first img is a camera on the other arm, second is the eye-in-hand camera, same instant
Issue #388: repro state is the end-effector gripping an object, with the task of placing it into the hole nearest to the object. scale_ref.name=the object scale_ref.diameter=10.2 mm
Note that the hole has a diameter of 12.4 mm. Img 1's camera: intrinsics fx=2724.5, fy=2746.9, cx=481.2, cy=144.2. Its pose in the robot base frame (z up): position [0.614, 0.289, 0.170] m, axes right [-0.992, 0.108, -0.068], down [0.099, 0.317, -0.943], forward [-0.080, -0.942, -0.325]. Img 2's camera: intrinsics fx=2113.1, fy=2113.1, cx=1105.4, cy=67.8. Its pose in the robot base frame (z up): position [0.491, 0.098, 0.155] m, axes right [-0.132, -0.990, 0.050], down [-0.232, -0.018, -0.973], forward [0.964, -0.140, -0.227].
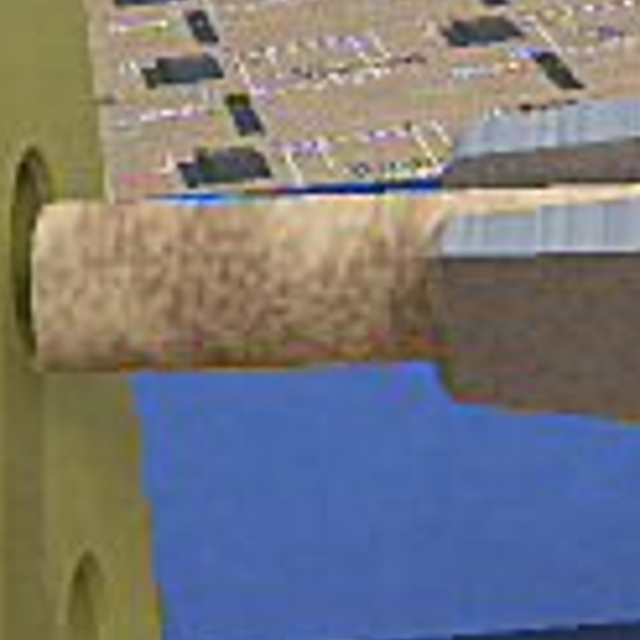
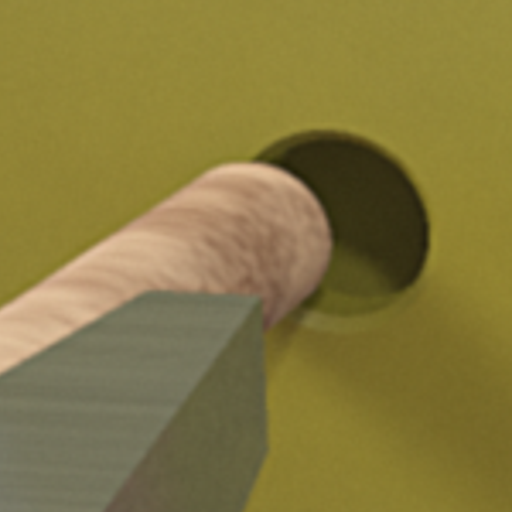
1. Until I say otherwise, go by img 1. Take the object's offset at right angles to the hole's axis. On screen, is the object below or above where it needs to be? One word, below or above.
below

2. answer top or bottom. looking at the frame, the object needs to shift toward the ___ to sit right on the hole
top

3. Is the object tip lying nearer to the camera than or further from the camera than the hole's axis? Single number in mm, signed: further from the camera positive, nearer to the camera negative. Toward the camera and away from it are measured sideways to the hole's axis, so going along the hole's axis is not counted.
-4.2
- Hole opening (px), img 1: [38, 259]
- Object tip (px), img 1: [50, 288]
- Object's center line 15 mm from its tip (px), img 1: [296, 280]
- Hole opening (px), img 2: [333, 232]
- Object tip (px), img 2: [252, 237]
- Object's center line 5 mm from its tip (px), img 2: [219, 263]
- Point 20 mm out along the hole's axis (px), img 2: [197, 338]
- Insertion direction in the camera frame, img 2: [0.03, -0.23, 0.97]
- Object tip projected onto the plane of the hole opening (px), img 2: [263, 229]
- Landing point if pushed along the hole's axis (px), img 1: [22, 289]
